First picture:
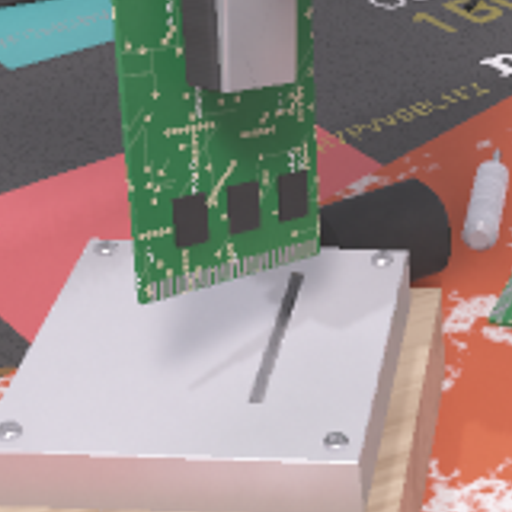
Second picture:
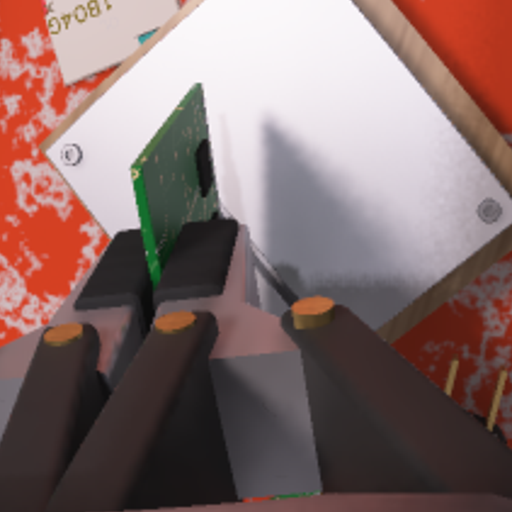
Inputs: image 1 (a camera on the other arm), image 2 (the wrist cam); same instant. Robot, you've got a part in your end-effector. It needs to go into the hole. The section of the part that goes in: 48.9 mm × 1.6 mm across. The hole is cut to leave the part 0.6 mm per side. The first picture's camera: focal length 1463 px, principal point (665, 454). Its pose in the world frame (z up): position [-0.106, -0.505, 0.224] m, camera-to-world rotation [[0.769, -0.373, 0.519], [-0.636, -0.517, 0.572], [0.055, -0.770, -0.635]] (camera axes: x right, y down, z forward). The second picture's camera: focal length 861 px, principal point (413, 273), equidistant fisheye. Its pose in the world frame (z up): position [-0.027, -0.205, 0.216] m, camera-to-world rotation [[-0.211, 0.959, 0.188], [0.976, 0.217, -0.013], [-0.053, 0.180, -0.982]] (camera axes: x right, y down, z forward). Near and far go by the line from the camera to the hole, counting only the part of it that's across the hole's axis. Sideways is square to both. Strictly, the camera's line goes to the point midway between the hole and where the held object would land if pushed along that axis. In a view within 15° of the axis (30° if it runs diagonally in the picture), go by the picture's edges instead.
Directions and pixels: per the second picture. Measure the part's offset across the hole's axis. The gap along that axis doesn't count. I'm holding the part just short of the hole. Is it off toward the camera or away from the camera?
It's off toward the camera.
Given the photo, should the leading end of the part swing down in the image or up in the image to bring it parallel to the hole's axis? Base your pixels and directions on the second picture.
Down
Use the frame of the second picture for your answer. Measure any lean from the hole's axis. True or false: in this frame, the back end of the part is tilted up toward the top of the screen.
False
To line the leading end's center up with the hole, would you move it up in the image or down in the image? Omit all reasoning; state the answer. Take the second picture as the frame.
Down
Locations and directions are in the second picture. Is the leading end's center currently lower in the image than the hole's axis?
No
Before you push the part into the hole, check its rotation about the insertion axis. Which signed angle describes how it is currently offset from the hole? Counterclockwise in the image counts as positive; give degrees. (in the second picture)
-34°
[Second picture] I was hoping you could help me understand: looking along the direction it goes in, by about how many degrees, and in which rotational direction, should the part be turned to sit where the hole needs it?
34° counterclockwise
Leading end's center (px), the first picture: (234, 277)
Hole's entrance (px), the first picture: (277, 334)
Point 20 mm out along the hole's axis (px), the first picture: (266, 257)
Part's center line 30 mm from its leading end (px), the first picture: (226, 137)
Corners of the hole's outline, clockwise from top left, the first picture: (291, 273), (303, 273), (261, 402), (247, 401)
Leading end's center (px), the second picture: (216, 203)
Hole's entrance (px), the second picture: (234, 230)
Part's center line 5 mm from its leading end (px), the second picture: (213, 211)
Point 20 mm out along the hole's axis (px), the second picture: (208, 243)
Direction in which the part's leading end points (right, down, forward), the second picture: [-0.10, -0.39, 0.92]
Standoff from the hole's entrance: 0.018 m
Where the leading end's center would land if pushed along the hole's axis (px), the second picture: (238, 194)
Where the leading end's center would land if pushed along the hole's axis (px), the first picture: (245, 346)
